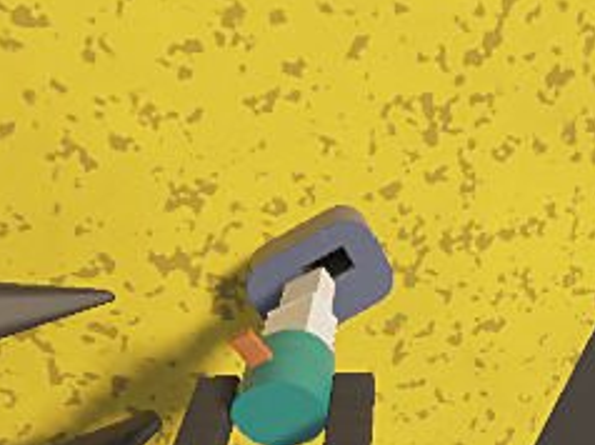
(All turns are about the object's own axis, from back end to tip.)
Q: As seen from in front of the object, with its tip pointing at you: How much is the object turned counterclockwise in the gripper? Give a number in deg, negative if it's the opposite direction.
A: -27

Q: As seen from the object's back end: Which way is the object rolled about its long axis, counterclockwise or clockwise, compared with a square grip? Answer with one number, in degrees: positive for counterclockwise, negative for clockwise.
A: 27

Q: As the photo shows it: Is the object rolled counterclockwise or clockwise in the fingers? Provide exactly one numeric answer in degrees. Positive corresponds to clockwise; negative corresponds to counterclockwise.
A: -27
